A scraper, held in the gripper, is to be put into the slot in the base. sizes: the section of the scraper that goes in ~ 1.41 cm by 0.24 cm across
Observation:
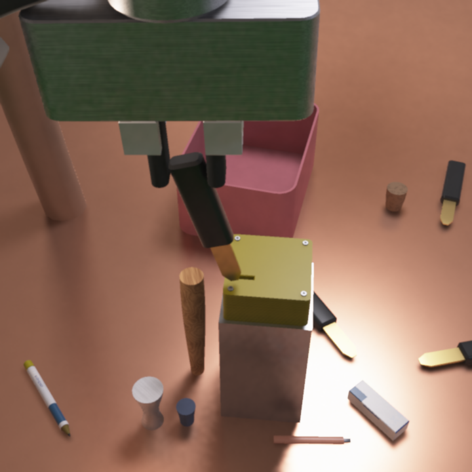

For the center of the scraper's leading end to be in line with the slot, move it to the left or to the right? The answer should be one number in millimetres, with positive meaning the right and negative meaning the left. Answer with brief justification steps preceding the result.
Bottom at (234, 280), slot at (243, 277)
Gap along the axis ≈ 3.4 mm
Pushed straight in, it lands at (234, 283)
Its miss has a component of 9.1 px to the left
Scale that way ≈ 1.37 px/mm
Offset = 9.1 / 1.37 = 6.6 mm
=> 6.6
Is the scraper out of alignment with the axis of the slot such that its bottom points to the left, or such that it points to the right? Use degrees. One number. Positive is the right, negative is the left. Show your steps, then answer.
Bottom at (234, 280)
50 mm back along its center line: (215, 233)
If it were straight, that would be at (234, 229)
The difference has a component of 19.3 px to the left
At about 1.49 px/mm, that's 19.3 / 1.49 = 13.0 mm
Its upper end leans asin(13.0 / 50) = 15° that way, so its bottom points to the right
=> 15
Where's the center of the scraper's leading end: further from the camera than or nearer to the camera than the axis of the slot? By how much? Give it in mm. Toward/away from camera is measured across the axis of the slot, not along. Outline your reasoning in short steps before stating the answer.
Bottom at (234, 280), slot at (243, 277)
Gap along the axis ≈ 3.4 mm
Pushed straight in, it lands at (234, 283)
Its miss has a component of 6.1 px nearer to the camera
Scale that way ≈ 1.01 px/mm
Offset = 6.1 / 1.01 = 6.0 mm
=> 6.0 mm nearer
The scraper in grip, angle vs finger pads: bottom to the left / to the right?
Right
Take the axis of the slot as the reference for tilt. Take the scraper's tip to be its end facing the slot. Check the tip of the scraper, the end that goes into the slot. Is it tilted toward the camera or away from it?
Away from it
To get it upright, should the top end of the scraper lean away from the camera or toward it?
away
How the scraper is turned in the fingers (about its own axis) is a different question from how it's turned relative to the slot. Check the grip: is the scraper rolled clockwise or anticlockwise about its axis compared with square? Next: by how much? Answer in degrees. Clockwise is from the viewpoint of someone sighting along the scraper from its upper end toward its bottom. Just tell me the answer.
0°
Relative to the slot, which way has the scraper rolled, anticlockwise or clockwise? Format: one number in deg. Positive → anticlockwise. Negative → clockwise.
4
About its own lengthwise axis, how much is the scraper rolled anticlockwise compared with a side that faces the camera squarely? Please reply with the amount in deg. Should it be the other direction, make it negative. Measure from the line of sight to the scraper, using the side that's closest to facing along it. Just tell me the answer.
-19
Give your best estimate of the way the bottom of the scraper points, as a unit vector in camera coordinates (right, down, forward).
[0.26, 0.67, 0.69]
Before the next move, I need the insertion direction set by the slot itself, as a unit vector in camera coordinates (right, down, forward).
[0.00, 0.72, 0.69]
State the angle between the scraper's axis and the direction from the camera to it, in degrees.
43
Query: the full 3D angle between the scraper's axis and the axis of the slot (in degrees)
15
